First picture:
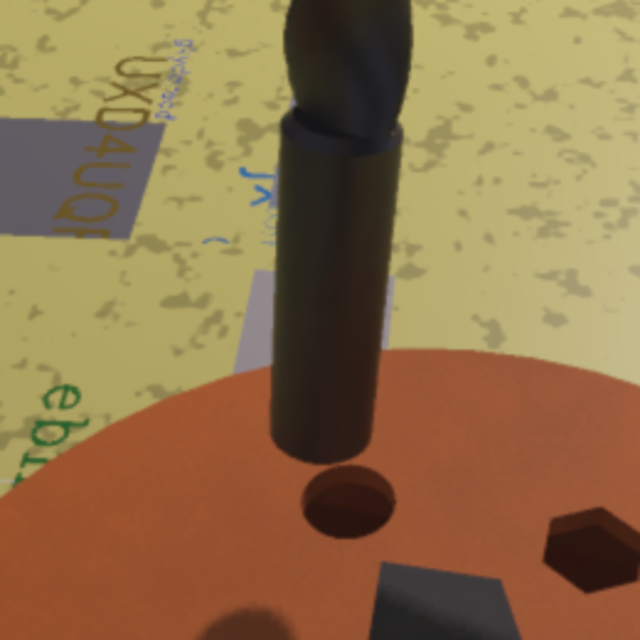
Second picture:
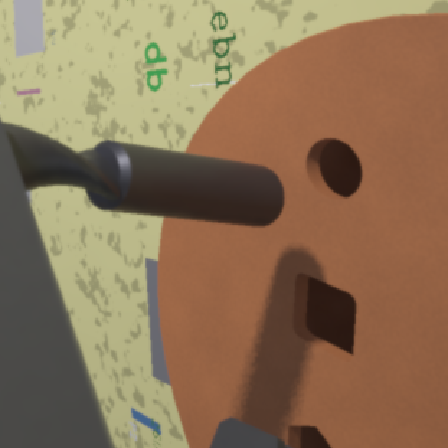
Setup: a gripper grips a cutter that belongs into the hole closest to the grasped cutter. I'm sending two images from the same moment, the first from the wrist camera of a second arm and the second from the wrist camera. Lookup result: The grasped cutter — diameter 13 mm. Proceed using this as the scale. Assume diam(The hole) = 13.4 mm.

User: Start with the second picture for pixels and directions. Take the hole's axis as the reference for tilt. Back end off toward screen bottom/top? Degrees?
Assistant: Toward screen top, 8°
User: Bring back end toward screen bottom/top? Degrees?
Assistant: Toward screen bottom, 8°
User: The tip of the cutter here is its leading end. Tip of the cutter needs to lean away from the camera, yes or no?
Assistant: No
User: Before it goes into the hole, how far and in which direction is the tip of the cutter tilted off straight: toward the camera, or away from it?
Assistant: 6° away from the camera
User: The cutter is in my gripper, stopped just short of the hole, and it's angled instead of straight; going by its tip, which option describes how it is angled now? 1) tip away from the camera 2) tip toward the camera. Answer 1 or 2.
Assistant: 1
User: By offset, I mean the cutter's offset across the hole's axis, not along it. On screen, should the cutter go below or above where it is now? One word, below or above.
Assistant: above
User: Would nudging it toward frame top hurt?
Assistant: No
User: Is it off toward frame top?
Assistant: No
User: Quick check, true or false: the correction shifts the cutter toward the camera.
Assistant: True
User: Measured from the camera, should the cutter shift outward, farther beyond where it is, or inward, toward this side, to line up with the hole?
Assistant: Inward
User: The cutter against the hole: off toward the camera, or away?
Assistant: away
